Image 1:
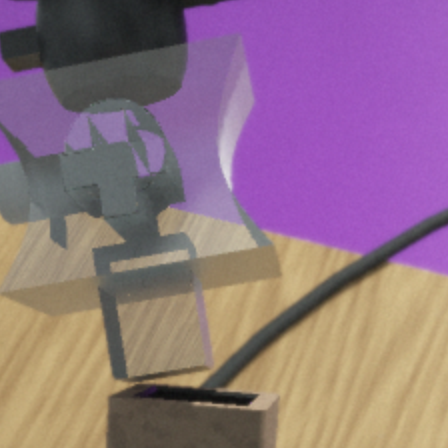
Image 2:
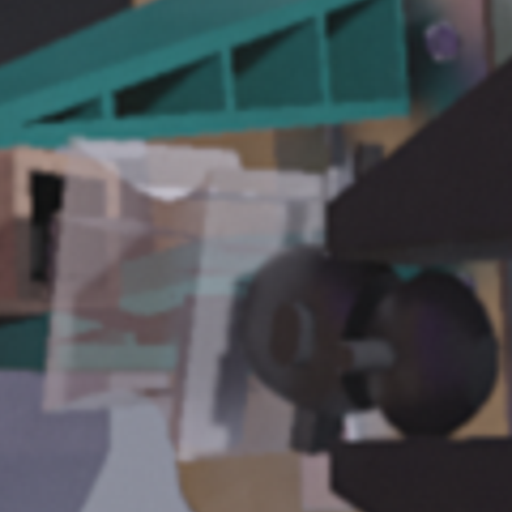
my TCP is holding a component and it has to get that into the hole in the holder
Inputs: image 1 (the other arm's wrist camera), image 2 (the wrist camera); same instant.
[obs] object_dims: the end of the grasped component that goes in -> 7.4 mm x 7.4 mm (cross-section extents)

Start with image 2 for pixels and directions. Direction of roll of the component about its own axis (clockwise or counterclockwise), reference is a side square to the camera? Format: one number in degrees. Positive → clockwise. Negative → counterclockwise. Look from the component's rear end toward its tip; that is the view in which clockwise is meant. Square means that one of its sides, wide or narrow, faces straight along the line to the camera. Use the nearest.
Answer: -11

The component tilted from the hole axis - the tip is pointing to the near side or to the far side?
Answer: far side

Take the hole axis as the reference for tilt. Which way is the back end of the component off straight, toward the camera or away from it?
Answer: Toward the camera, by 9°.

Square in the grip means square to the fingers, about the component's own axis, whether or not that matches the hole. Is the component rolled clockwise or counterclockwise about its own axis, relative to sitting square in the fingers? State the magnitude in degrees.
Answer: 3° counterclockwise

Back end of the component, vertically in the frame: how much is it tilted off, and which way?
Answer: 13°, down
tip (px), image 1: [165, 374]
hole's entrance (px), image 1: [198, 395]
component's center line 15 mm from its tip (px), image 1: [136, 191]
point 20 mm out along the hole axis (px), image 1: [214, 140]
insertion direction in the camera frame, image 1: [-0.06, 0.99, 0.15]
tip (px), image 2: [83, 261]
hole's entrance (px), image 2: [69, 229]
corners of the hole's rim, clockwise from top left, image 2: [31, 172], [103, 183], [105, 283], [33, 277]
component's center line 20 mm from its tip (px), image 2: [252, 308]
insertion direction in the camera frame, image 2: [-0.83, 0.01, 0.56]
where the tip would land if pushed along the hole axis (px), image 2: [70, 262]
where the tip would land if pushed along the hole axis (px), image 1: [164, 392]
